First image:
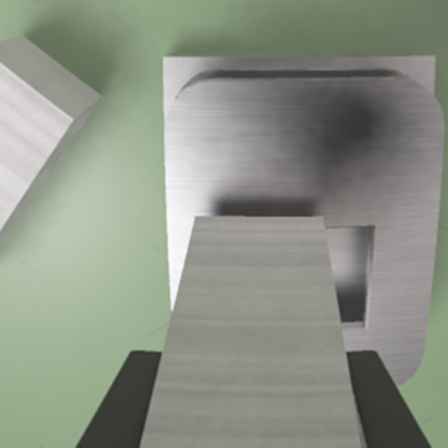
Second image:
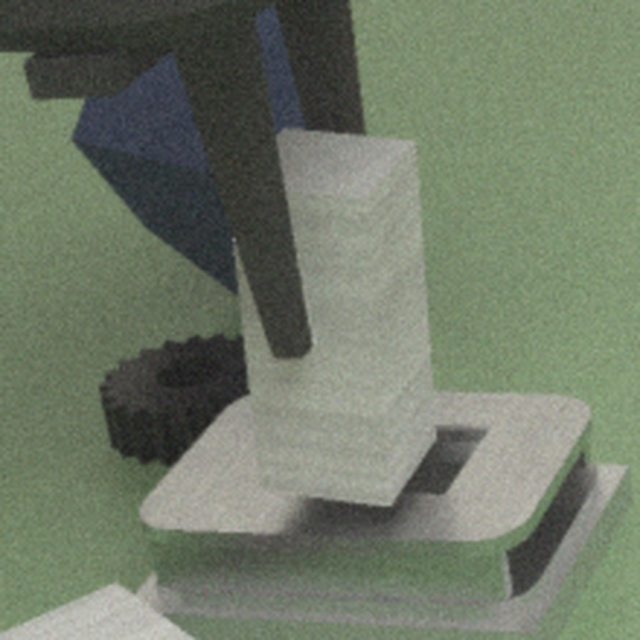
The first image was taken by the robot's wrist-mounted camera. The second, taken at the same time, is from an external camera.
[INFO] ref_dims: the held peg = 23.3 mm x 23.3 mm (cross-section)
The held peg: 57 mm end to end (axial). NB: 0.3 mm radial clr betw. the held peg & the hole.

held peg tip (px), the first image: (258, 269)
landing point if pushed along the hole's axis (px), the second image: (353, 484)
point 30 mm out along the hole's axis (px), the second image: (376, 303)
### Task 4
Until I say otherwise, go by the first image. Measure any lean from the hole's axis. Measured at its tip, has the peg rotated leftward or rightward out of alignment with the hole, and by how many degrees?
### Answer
Rightward, 2°
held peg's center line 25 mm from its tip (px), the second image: (338, 336)
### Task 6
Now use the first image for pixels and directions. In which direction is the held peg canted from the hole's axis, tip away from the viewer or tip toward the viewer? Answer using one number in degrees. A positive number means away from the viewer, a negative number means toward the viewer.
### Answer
-6
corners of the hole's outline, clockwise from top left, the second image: (364, 423), (488, 427), (443, 492), (314, 488)
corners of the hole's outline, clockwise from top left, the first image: (249, 230), (372, 227), (365, 329), (249, 332)
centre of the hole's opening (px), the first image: (309, 283)
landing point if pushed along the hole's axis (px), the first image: (258, 260)
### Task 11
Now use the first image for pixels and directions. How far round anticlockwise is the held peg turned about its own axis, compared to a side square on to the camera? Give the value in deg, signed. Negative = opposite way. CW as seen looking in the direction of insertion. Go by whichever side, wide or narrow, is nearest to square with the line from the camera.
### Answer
1
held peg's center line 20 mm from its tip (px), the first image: (256, 334)
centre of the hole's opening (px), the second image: (402, 457)
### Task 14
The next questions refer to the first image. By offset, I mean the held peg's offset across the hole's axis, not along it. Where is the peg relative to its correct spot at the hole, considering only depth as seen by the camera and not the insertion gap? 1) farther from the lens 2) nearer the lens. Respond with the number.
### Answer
2
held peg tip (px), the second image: (349, 463)
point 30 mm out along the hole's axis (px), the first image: (325, 369)
